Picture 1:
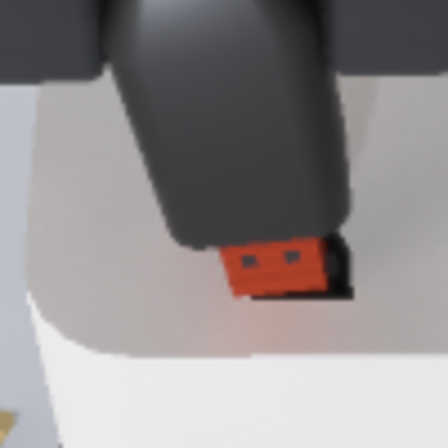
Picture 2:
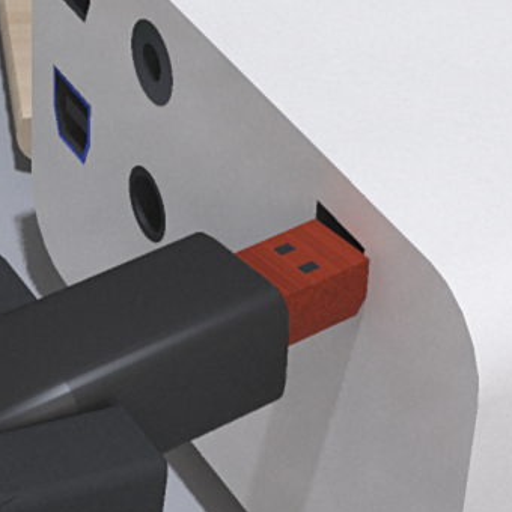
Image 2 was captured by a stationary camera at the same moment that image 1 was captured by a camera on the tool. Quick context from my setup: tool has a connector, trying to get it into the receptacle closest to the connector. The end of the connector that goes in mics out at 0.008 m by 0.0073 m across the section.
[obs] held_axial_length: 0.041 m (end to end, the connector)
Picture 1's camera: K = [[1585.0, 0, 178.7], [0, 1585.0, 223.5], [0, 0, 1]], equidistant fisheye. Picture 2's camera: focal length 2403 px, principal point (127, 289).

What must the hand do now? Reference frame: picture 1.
Tilt the connector's back end 9° right, pivoting on its tip. Move the connector 0.2 cm right. Then guide it straight in.
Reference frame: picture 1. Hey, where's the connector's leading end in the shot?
(278, 257)
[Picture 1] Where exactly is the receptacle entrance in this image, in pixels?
(300, 260)
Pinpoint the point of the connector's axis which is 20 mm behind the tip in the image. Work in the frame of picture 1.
(242, 119)
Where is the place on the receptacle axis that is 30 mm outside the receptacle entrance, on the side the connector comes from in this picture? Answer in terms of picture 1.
(313, 37)
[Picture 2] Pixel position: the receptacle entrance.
(337, 257)
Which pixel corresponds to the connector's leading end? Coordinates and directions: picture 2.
(341, 268)
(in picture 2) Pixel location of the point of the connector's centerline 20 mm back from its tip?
(171, 345)
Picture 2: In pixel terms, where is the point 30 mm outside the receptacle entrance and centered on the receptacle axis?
(52, 342)
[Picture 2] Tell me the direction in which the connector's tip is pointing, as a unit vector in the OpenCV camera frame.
[0.81, -0.35, 0.47]
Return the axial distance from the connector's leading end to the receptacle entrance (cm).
0.1
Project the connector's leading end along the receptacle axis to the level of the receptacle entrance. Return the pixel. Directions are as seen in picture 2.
(348, 266)
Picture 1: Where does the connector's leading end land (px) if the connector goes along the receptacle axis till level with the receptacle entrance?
(278, 262)
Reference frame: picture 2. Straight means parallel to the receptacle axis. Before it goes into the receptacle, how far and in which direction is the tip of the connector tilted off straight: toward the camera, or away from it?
6° away from the camera
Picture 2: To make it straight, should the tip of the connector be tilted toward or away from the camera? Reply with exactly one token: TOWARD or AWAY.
TOWARD
